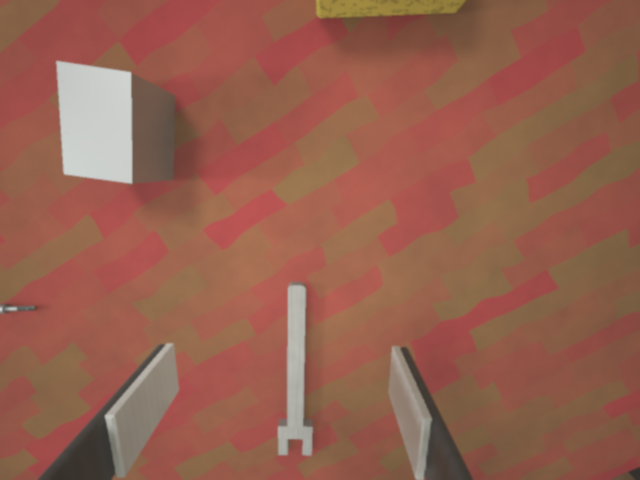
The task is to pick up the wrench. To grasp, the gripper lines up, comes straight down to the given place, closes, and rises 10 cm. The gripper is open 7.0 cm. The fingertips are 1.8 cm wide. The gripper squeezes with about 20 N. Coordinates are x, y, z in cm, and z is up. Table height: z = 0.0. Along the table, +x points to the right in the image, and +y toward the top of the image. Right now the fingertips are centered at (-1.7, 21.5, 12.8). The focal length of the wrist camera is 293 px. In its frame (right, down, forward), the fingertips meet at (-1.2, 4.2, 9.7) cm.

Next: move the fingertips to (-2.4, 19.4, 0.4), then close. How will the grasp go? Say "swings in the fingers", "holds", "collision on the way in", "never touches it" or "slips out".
holds

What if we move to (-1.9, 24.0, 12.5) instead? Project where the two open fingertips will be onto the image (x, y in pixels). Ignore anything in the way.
(167, 293) and (387, 296)

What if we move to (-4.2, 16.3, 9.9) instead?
(167, 422) and (317, 424)

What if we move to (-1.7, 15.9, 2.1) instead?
(254, 337) and (350, 338)
